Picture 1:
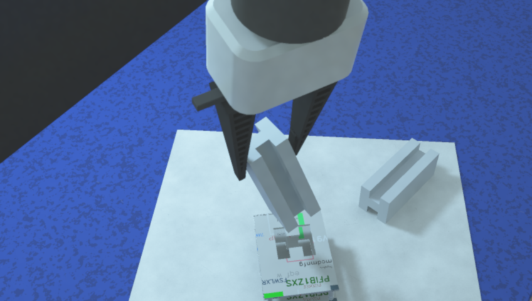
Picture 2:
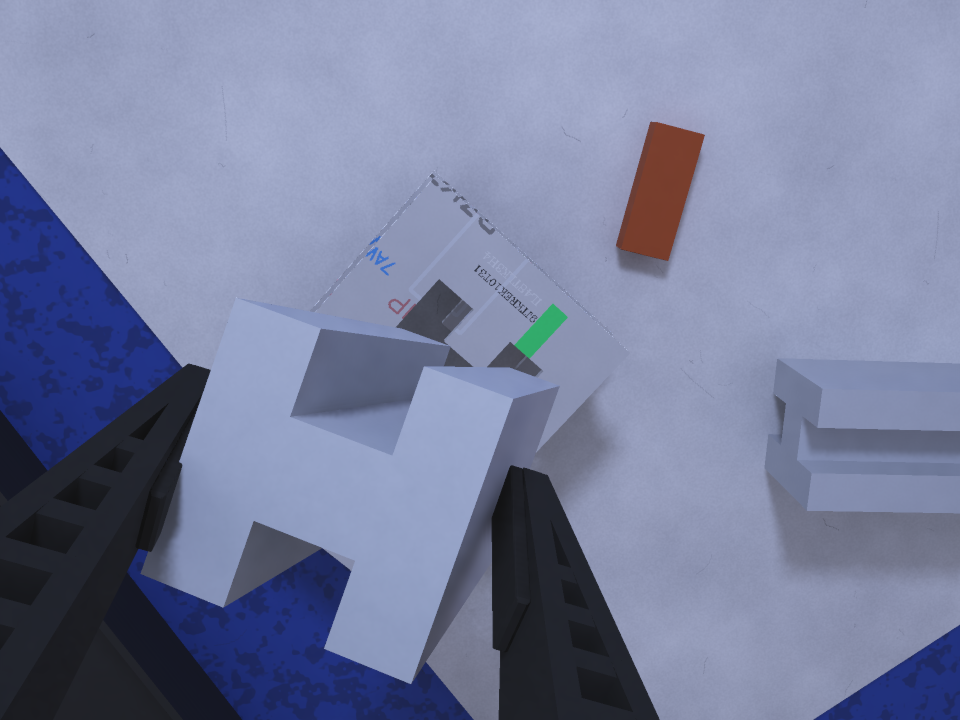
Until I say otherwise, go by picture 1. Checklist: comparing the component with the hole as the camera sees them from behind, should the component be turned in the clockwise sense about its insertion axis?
Yes
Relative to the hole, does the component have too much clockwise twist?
No.
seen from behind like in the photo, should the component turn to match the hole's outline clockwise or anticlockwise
clockwise
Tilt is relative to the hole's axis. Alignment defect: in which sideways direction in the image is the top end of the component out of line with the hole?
Left
